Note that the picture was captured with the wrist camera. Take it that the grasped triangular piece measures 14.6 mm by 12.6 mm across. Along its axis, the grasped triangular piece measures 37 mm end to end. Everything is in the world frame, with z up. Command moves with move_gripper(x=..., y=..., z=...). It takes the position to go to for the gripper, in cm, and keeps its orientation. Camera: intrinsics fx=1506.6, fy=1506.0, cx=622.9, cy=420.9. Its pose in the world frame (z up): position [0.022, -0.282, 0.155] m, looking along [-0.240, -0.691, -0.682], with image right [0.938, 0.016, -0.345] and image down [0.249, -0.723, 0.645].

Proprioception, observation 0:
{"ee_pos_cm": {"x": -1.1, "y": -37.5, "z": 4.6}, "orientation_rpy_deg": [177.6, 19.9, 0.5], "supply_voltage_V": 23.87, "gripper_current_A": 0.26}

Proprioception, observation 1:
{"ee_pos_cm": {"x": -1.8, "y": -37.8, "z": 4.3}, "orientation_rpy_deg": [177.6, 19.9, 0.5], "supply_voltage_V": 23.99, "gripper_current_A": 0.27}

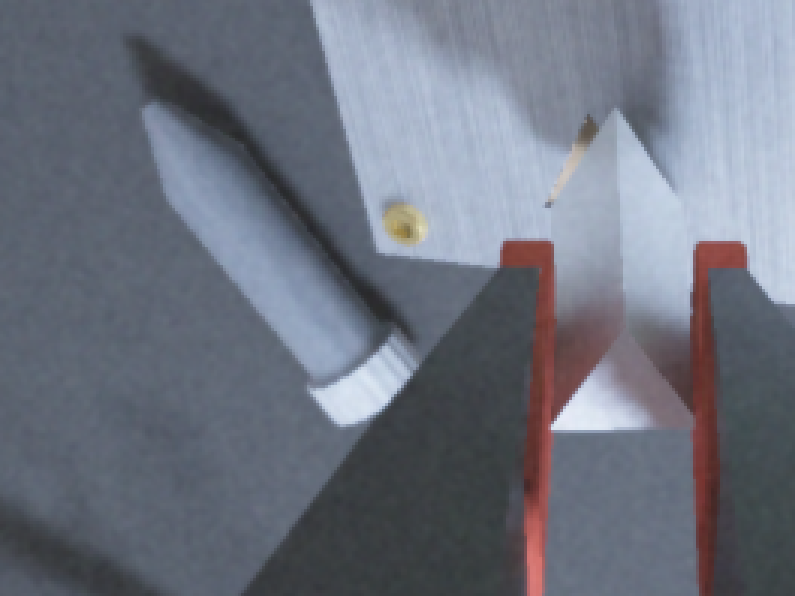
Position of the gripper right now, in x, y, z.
{"x": -1.8, "y": -37.8, "z": 4.3}
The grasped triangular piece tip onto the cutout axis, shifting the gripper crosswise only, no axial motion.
move_gripper(x=-2.2, y=-38.3, z=4.3)
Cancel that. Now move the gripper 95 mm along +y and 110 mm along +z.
move_gripper(x=-1.8, y=-28.3, z=15.3)
